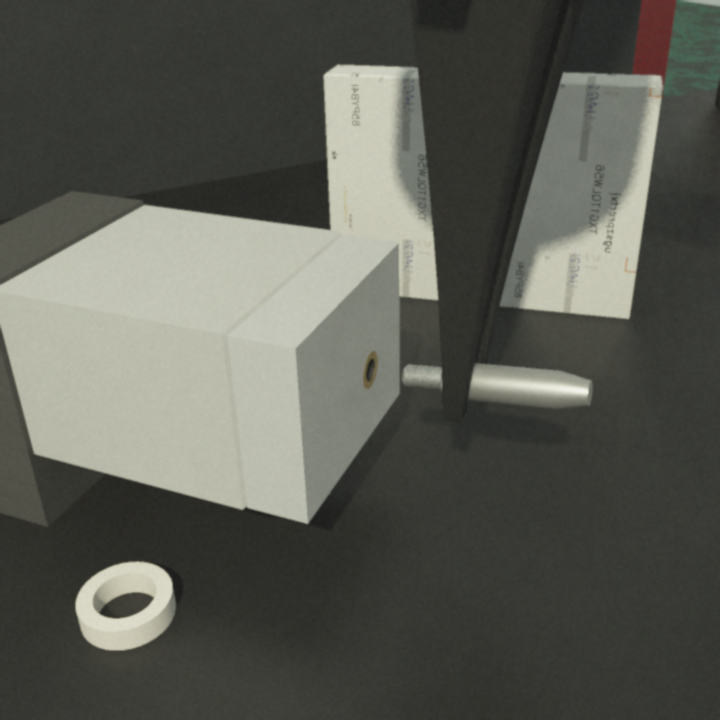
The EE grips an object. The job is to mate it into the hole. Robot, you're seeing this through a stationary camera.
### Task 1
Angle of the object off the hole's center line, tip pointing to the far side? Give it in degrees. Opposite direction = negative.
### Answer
4

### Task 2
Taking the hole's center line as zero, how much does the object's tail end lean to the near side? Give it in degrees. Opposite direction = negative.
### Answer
4

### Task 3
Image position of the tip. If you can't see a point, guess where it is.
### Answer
(404, 375)

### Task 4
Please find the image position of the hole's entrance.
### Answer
(370, 370)

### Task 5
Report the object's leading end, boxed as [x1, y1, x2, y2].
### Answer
[402, 367, 407, 383]

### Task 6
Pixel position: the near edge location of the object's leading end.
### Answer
(402, 374)

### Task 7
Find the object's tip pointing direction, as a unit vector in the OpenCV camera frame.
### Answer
[-0.91, -0.08, 0.41]

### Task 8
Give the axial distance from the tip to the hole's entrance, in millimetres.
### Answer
8.9

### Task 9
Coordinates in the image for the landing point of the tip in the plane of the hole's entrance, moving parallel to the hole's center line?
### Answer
(371, 368)
